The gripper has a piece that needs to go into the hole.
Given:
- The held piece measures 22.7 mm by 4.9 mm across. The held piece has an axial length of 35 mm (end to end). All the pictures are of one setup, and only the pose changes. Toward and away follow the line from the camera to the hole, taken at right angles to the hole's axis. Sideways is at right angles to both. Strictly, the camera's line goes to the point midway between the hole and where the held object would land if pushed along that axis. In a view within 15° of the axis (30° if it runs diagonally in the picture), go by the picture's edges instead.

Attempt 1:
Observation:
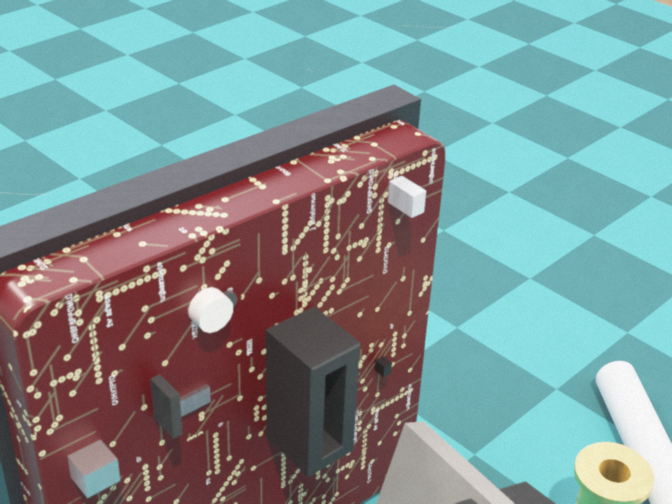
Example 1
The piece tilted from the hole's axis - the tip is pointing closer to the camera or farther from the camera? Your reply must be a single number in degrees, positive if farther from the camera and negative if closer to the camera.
10

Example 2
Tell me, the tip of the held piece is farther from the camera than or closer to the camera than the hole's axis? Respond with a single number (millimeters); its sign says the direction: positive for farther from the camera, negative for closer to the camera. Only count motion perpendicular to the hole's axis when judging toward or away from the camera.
2.1

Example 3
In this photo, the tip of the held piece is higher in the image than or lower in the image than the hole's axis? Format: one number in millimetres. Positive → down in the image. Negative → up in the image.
0.7
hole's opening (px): [334, 412]

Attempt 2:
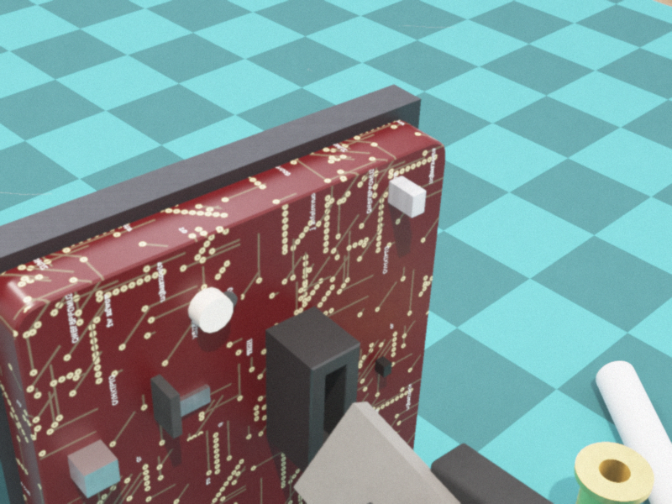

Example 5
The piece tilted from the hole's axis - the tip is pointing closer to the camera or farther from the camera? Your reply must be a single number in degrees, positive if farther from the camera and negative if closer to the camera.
-9

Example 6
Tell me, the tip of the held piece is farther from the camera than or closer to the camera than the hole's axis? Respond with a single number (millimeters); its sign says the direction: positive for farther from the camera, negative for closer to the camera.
-1.1

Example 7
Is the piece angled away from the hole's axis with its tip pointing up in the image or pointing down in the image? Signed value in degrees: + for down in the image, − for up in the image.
-6

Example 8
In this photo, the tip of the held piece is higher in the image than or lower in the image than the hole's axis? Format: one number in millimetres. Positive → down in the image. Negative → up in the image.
5.4
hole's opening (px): [334, 412]

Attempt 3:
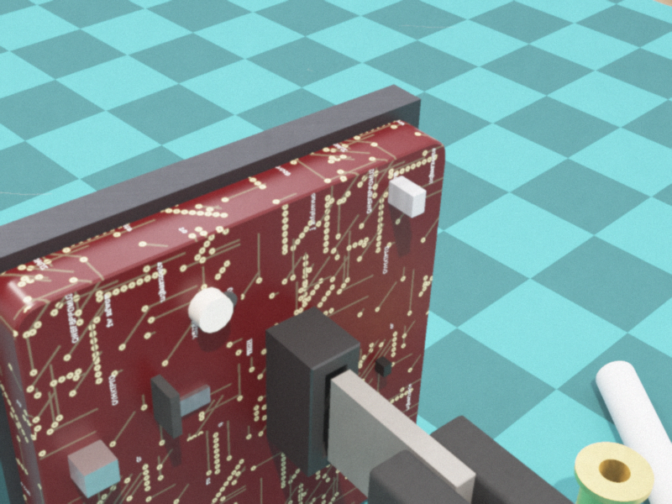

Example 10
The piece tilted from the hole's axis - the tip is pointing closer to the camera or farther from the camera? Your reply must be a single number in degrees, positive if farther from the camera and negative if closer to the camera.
0

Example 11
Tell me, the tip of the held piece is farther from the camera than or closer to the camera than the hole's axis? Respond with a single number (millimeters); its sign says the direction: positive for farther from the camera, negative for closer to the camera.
0.0

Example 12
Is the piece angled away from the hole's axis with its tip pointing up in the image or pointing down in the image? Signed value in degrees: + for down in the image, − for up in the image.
0

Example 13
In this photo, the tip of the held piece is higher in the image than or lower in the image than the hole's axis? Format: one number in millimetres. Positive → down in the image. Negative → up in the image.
0.0
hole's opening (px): [334, 412]
